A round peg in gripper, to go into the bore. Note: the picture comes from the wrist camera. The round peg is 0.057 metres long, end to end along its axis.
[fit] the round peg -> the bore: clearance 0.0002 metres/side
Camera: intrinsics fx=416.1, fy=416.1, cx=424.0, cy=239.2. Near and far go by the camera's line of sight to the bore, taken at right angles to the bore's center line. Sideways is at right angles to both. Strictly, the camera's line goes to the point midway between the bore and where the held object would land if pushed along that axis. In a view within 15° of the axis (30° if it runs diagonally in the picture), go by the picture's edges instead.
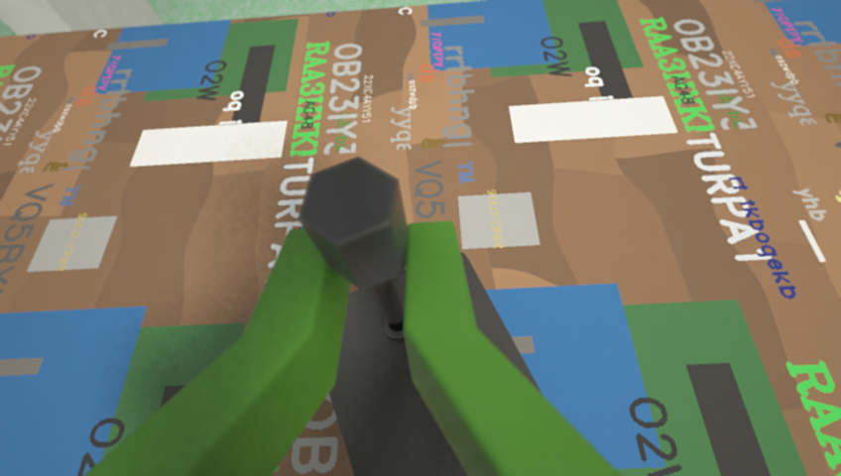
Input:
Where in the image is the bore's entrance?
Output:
(397, 322)
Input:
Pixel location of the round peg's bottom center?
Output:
(394, 314)
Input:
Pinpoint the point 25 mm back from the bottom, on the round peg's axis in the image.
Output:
(380, 279)
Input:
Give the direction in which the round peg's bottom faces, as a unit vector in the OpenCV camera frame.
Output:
[0.06, 0.47, 0.88]
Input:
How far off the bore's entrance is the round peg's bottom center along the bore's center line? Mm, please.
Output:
13.0 mm
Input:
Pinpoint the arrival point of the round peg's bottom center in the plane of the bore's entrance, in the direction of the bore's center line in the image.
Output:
(400, 328)
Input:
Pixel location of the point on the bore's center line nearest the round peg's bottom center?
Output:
(391, 308)
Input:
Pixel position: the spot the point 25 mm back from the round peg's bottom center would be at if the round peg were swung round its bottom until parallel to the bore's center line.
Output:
(380, 279)
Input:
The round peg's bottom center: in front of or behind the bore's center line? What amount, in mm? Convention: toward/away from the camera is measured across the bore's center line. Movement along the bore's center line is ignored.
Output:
1.8 mm in front
